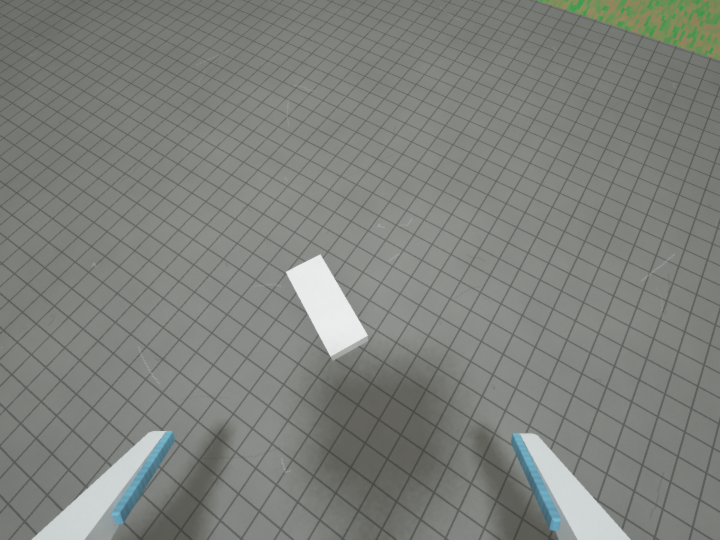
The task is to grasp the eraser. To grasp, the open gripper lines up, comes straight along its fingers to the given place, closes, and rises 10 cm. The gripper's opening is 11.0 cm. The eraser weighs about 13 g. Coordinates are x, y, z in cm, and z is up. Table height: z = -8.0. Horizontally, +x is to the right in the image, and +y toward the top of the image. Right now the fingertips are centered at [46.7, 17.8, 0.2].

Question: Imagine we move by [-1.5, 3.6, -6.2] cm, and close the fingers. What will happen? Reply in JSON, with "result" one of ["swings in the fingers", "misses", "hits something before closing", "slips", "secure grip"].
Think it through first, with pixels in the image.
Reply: Open fingertips: [218, 361] and [429, 361]
Their height above the table: 2.0 cm
Way in: clear.
Between the pads: nothing. They close 0.8 cm short of it.
Answer: {"result": "misses"}
